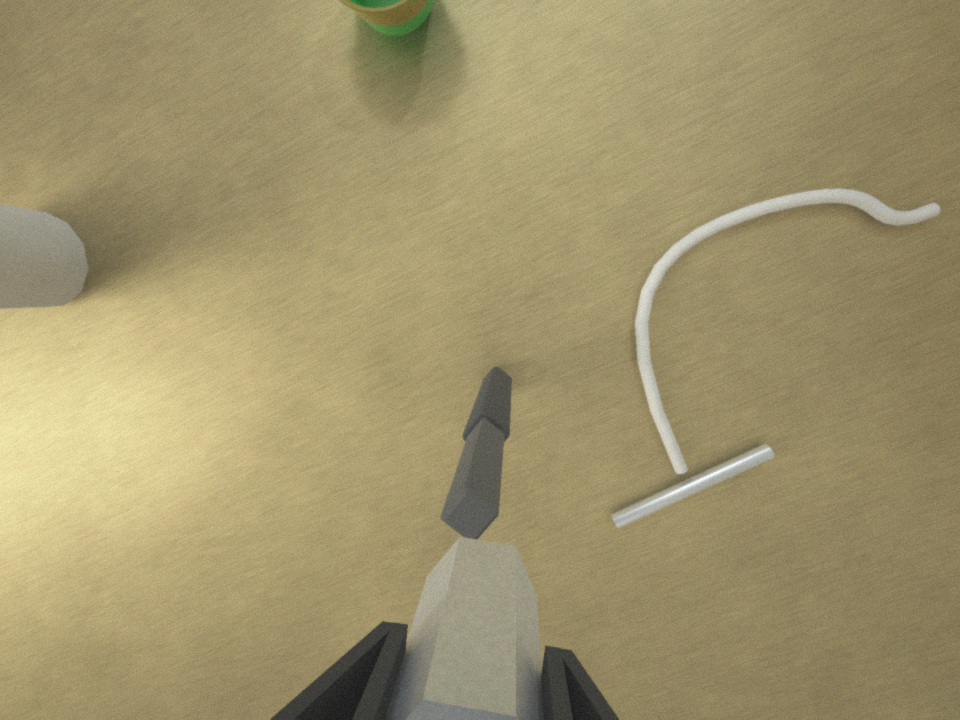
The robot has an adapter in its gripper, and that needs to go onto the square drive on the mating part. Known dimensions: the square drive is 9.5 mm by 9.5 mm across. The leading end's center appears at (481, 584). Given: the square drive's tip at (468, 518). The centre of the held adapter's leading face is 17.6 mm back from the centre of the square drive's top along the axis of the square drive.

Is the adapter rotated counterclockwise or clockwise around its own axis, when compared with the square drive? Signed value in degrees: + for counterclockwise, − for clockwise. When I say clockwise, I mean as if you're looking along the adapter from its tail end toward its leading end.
1

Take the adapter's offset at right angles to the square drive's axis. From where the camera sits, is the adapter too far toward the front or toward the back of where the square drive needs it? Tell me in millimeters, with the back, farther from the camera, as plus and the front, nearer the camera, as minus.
+2 mm

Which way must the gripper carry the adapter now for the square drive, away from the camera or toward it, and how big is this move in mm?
Toward the camera, 2 mm.
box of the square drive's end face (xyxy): [443, 493, 494, 542]
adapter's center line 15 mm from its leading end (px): (473, 651)
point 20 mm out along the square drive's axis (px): (456, 576)
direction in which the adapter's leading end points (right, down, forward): [0.07, -0.14, 0.99]
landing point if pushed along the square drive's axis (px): (487, 531)
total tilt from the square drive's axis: 0°
